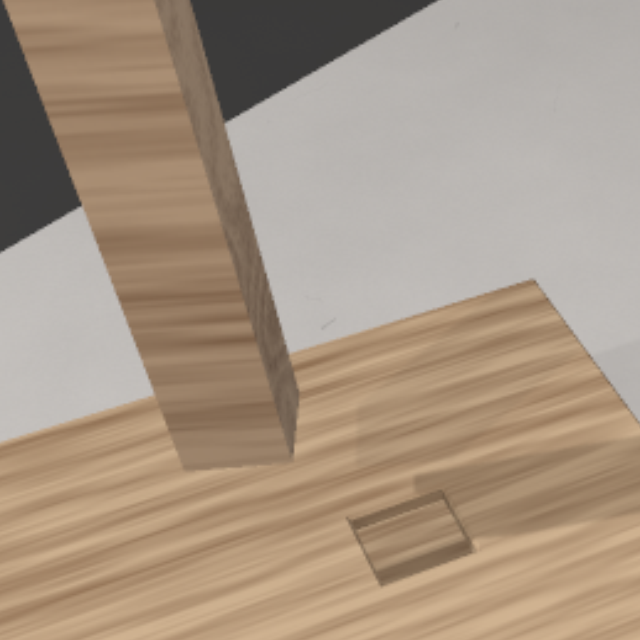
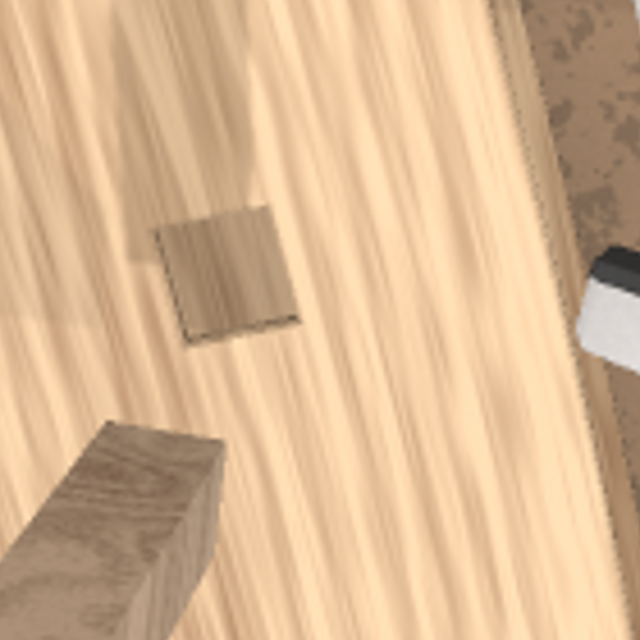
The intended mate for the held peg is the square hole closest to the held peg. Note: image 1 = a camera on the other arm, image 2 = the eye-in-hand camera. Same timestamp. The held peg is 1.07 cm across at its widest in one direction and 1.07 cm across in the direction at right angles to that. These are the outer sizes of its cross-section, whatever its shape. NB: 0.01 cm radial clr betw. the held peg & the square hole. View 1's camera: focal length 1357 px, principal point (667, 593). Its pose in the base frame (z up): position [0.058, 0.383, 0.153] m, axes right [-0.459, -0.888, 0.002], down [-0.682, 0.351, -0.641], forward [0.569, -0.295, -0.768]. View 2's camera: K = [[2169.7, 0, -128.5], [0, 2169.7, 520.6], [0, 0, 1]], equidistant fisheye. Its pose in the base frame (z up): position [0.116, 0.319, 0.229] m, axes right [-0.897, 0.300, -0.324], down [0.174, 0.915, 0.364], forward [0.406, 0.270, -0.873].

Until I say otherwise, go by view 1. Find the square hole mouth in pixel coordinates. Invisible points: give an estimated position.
(412, 533)

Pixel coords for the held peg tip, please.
(243, 431)

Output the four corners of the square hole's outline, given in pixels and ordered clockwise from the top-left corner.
(350, 517), (440, 486), (476, 548), (383, 582)

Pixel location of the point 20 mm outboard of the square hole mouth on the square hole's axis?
(384, 400)

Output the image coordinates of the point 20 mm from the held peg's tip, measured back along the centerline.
(190, 270)

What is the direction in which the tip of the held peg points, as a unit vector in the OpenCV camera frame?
[0.01, 0.66, 0.75]

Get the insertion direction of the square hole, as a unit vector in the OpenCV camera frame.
[0.00, 0.64, 0.77]

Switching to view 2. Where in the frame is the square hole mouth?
(224, 276)

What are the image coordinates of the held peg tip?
(161, 488)

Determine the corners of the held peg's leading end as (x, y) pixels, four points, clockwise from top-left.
(106, 420), (227, 441), (214, 555), (96, 533)

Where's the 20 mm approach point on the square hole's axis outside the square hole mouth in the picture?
(182, 339)

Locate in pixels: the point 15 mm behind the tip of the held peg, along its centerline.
(119, 553)

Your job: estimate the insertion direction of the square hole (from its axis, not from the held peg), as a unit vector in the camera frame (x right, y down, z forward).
[0.32, -0.36, 0.87]

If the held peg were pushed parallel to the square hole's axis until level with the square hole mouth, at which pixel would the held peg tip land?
(195, 428)

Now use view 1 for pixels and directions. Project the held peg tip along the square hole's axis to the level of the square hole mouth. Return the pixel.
(277, 535)

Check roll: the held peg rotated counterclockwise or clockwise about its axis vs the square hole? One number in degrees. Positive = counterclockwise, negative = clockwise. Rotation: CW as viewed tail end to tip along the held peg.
-21

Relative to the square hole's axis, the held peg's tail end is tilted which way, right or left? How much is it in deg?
0°

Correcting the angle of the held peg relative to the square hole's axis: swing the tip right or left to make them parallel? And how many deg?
0°

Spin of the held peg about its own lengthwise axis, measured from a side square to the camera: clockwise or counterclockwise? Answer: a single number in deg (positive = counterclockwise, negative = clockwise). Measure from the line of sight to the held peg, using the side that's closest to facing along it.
-17

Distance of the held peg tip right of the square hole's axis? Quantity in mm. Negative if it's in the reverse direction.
-14.4

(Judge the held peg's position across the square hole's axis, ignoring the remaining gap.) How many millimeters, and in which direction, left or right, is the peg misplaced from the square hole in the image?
14.4 mm, left

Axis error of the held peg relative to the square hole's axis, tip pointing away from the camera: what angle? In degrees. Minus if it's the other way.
-1
